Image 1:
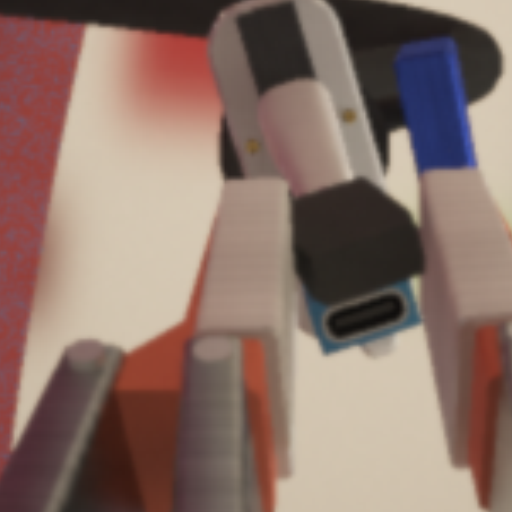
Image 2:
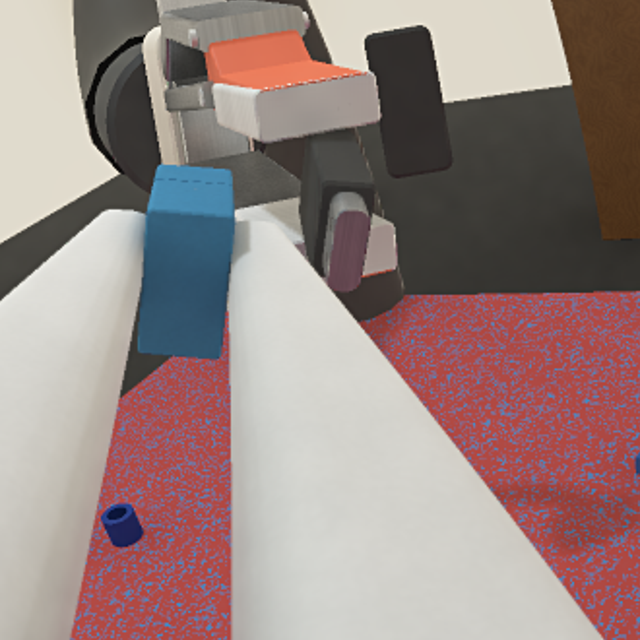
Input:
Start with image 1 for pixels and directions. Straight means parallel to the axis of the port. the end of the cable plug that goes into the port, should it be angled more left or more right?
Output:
right

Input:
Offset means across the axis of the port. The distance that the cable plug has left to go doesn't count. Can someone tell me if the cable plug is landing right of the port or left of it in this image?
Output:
It's landing left of it.

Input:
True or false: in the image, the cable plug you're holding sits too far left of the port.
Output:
True

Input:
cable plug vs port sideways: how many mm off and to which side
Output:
1.4 mm, left

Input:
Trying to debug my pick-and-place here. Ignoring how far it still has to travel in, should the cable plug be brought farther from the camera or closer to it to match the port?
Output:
Farther

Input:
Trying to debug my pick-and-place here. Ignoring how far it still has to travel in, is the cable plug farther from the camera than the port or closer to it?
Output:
Closer

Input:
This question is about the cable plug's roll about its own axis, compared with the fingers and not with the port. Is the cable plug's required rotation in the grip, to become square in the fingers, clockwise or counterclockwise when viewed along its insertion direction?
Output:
Clockwise
